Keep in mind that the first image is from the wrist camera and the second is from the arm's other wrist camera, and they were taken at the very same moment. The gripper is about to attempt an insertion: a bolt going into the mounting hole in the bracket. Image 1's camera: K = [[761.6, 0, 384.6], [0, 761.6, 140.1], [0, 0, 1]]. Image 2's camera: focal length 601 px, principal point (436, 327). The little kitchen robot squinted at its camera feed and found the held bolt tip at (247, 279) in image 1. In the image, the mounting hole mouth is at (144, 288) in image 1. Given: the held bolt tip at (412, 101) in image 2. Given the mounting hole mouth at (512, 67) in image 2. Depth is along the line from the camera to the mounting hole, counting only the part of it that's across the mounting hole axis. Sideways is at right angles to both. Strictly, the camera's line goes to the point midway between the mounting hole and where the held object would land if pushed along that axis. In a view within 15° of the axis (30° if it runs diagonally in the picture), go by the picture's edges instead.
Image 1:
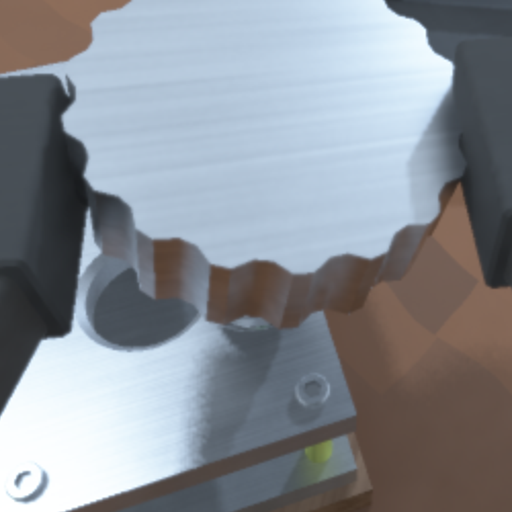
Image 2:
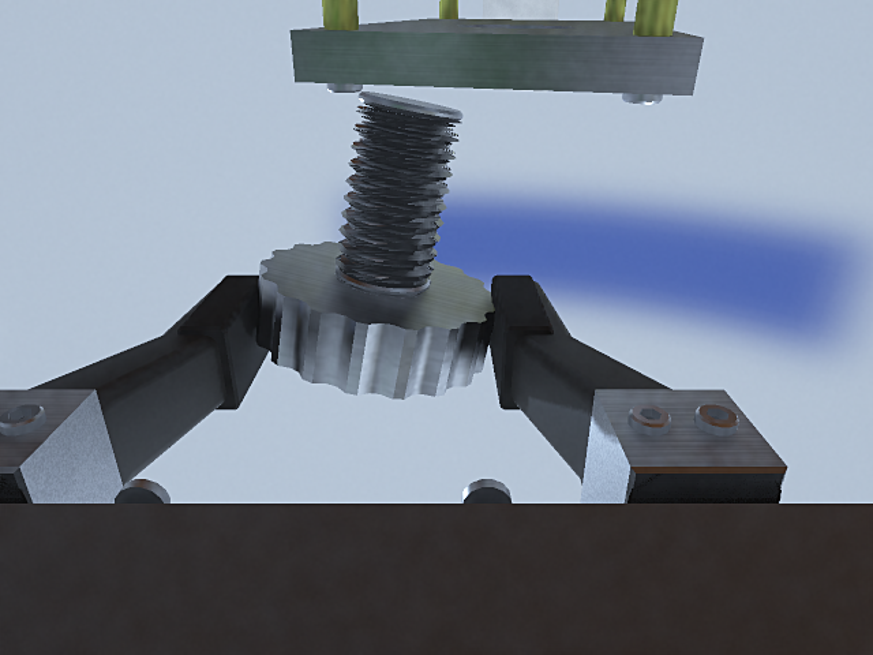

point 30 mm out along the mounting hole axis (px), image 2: (502, 226)
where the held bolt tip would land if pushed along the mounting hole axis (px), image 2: (411, 68)
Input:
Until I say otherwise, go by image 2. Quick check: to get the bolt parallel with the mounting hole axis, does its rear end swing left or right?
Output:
right
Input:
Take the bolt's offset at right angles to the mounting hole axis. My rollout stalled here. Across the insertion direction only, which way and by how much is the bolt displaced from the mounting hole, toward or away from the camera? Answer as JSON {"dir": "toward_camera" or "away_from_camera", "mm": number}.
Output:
{"dir": "toward_camera", "mm": 4.5}
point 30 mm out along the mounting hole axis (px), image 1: (101, 179)
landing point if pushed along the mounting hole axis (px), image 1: (251, 296)
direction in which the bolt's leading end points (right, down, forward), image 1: [-0.21, 0.60, 0.77]
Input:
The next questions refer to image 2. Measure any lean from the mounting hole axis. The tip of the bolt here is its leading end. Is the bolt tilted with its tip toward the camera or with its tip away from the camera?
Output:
It's tilted 6° with its tip away from the camera.
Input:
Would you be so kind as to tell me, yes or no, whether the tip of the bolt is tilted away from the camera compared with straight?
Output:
Yes
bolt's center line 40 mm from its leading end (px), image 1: (271, 133)
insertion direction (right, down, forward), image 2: [0.01, -0.88, -0.47]
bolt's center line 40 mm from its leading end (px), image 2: (378, 305)
